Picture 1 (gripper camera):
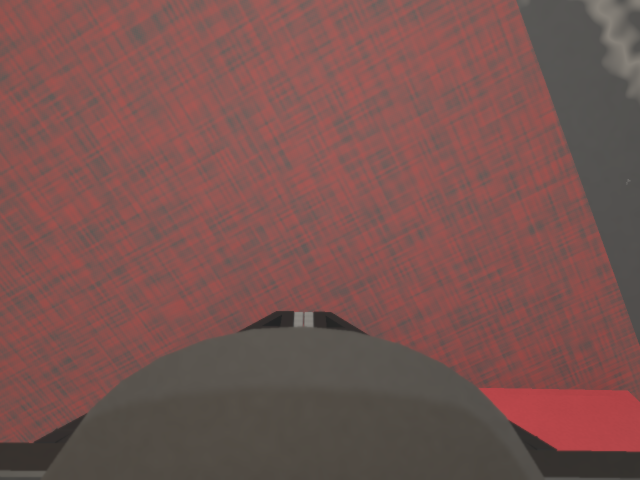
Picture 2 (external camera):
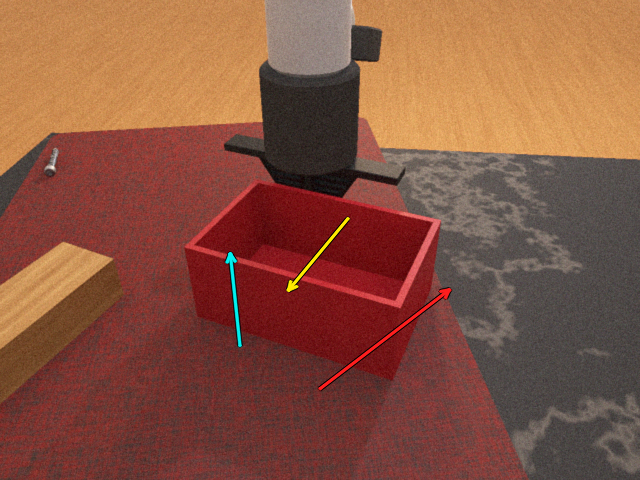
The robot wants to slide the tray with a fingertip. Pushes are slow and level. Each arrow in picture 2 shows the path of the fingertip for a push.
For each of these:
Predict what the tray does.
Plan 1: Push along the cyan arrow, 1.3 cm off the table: It slides, and turns clockwise by about 35° (seen from above).
